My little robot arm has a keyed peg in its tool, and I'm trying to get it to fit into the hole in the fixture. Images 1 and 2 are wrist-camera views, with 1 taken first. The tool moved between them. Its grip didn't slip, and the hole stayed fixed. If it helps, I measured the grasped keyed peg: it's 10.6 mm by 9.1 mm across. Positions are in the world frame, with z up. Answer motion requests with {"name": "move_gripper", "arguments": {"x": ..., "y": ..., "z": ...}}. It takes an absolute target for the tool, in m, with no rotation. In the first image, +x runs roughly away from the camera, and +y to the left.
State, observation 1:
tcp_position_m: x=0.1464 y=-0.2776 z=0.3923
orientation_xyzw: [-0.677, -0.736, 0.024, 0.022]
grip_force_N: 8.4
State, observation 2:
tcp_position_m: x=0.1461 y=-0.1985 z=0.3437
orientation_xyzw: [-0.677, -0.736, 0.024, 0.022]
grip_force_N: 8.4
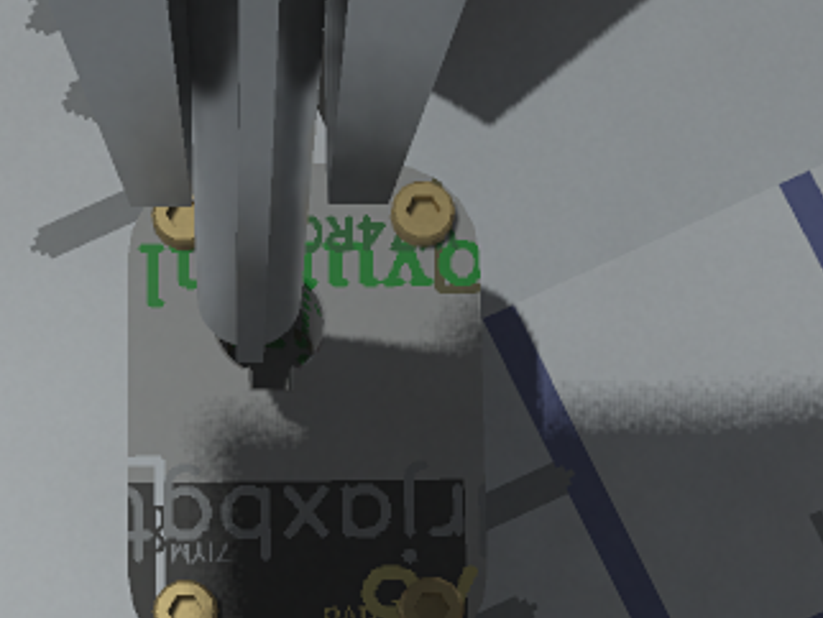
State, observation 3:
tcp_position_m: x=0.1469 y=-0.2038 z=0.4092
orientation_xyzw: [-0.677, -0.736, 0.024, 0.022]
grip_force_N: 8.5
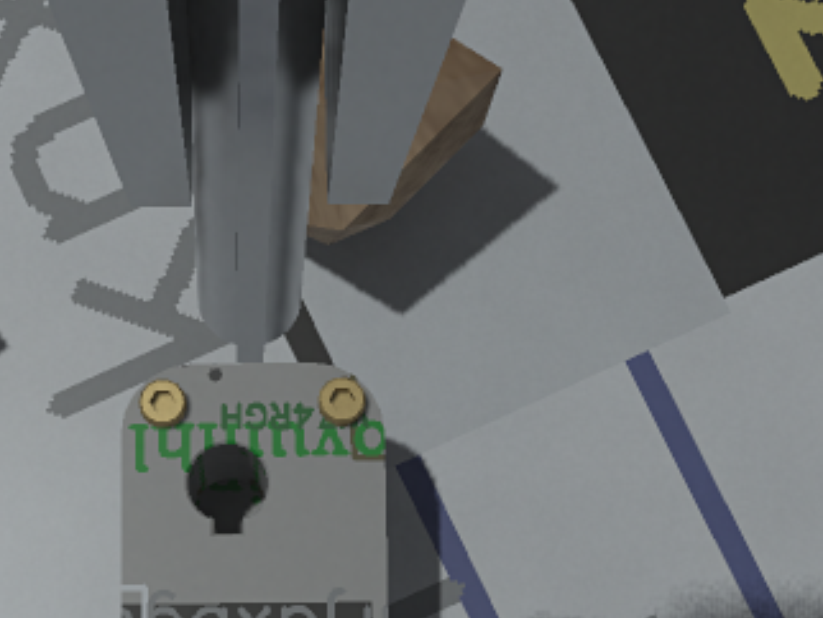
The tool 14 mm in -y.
{"name": "move_gripper", "arguments": {"x": 0.1469, "y": -0.2178, "z": 0.4092}}
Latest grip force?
8.5 N
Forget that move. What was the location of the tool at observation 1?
x=0.1464 y=-0.2776 z=0.3923
